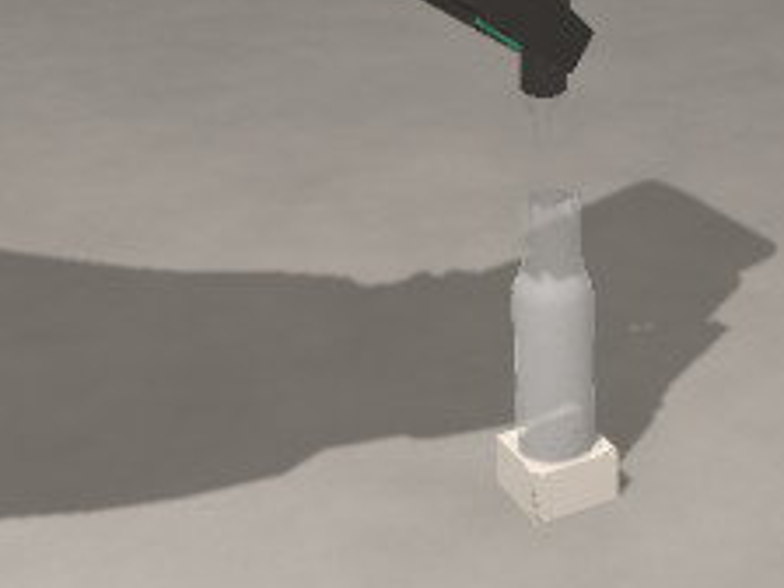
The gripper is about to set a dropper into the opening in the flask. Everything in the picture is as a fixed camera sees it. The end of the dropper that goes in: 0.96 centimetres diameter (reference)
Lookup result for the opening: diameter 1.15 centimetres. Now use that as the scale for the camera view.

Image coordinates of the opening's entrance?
(550, 196)
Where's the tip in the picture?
(541, 152)
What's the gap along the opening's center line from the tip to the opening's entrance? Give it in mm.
10 mm
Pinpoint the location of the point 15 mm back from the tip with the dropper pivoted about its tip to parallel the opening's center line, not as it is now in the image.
(540, 99)
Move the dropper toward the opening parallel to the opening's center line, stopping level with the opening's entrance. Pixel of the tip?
(542, 188)
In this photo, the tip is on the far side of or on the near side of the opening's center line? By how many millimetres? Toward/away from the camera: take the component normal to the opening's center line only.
Can't tell exactly from this view: probably between 3 mm to the far side and 14 mm to the far side. A closer look or another angle would help.
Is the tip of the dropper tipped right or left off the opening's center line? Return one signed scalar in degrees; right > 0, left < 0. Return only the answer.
-2.8
